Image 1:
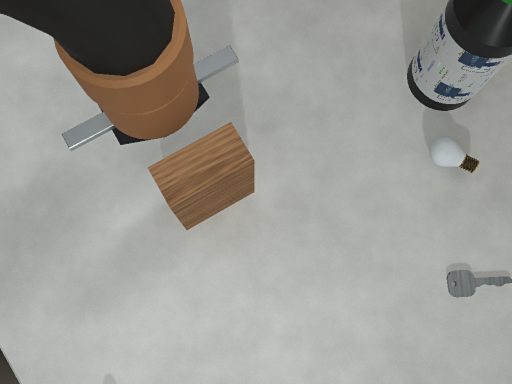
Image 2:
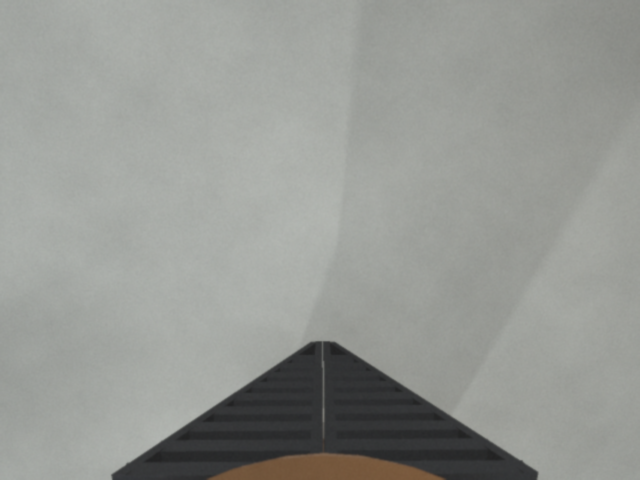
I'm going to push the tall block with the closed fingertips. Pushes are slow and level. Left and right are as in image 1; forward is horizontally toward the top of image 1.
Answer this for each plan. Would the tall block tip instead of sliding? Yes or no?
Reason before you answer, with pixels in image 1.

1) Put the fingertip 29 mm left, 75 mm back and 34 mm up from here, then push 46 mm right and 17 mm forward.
Center of mass: (206, 181)
Path: (112, 212) to (179, 189)
The push is 47 mm up, and the edge of the base is 32 mm past the center of mass.
Tipping takes table friction over about 0.7, and most tables have less.
Answer: No
